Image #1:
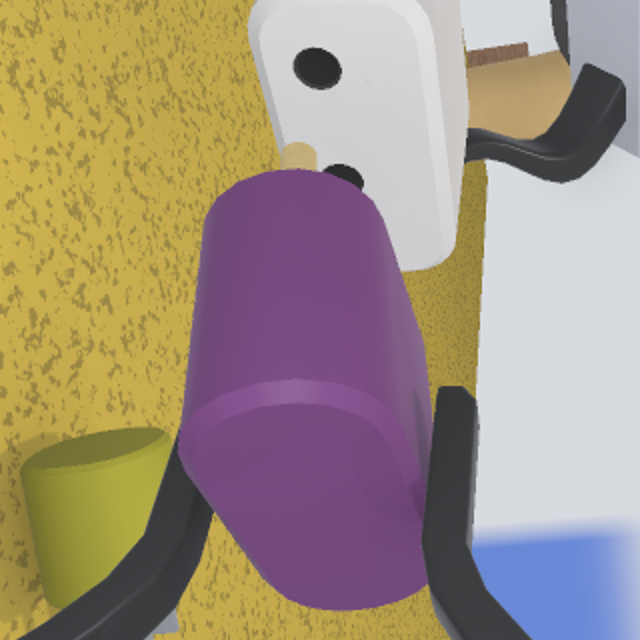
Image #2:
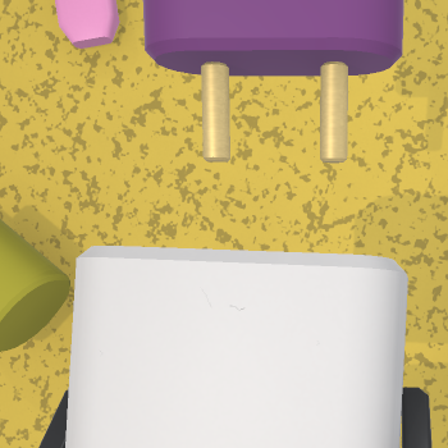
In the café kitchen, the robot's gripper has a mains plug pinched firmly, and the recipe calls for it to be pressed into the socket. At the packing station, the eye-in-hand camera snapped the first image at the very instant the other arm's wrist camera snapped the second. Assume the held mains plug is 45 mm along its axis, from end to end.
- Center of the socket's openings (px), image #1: (330, 128)
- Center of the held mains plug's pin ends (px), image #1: (321, 211)
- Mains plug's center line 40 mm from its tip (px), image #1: (326, 475)
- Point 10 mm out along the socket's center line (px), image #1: (317, 173)
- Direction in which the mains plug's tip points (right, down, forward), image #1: [-0.11, -0.70, 0.70]
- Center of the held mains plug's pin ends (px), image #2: (274, 161)
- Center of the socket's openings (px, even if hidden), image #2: (281, 260)
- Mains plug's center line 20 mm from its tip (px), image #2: (274, 30)
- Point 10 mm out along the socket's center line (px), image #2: (284, 199)
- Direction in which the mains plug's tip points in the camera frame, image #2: [-0.01, 0.99, 0.16]
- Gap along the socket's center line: 15.9 mm
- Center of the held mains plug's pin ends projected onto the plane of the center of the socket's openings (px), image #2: (269, 259)
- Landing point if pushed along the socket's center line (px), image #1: (340, 137)

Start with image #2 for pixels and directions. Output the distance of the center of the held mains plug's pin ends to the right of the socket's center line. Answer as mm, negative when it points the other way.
-1.9

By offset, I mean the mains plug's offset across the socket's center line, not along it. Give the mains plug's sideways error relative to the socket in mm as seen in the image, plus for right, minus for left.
-1.9 mm

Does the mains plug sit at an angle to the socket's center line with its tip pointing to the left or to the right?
Right

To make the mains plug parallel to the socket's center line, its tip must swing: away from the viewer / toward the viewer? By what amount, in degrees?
Toward, 10 deg

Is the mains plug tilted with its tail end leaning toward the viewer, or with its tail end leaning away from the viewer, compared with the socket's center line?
Toward

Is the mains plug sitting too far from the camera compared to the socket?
No

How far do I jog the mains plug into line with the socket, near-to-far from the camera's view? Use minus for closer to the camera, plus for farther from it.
+0.8 mm

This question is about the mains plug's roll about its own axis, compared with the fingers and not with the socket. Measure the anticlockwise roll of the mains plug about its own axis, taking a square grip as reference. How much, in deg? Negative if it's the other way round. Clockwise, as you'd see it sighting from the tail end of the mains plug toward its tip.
6

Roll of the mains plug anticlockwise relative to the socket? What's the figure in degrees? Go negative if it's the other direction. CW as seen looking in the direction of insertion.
6

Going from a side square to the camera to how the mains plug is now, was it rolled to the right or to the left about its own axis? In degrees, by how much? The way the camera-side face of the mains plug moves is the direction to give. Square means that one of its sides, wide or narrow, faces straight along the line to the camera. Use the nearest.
Left, 8 deg

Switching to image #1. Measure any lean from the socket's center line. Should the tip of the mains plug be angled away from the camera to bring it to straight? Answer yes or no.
no
